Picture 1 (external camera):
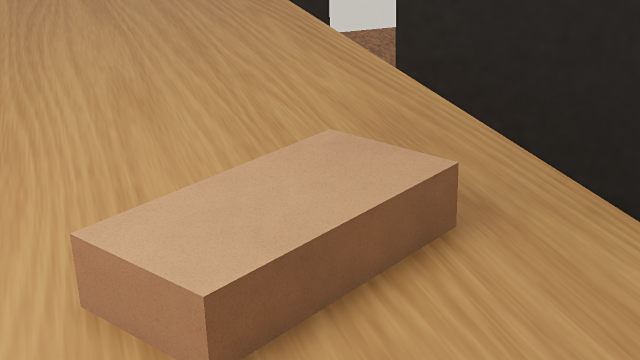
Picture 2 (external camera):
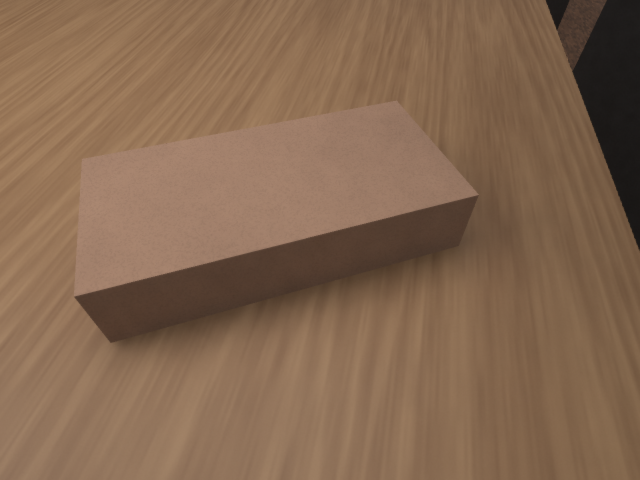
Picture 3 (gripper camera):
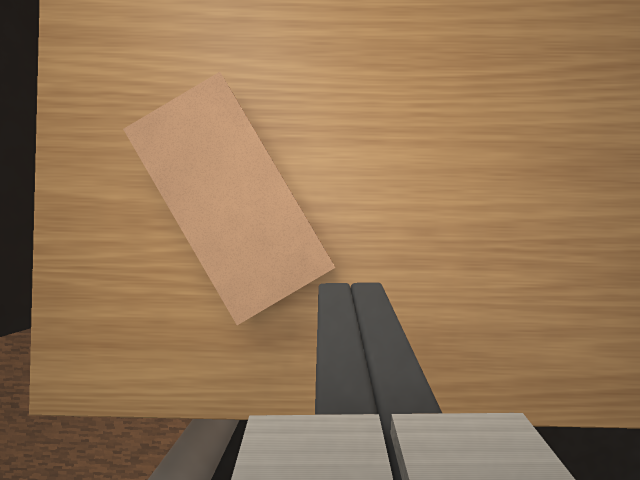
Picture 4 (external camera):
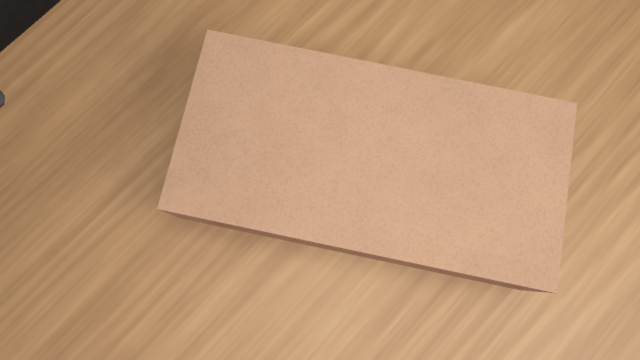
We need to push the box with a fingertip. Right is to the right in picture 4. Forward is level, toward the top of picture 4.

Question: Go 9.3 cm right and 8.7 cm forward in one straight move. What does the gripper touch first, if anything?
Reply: Nothing
